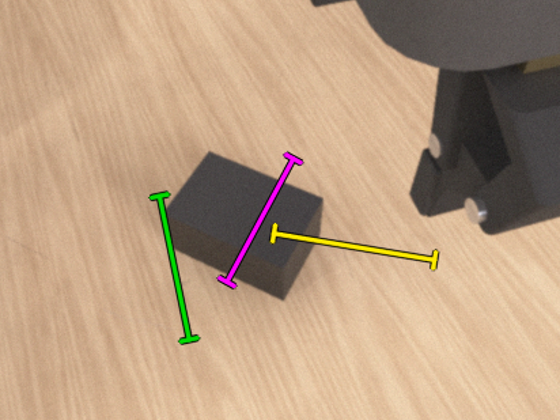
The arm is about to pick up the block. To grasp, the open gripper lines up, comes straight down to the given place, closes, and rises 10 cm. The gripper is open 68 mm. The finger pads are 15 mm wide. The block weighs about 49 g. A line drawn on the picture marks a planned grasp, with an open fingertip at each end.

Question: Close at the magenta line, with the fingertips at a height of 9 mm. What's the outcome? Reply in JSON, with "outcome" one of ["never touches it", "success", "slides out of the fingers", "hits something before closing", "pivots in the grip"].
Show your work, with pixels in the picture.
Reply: Open fingertips: (226, 282) and (293, 158)
Way in: clear.
The fingers overlap it by 19 mm from their tips.
Width at the pads: 34 mm
Once gripped, the pads press on it head-on.
Weight: about 49 g
Center of mass: (245, 224), 3 mm horizontally from the middle of where it's gripped
The pads can hold that.
Answer: {"outcome": "success"}
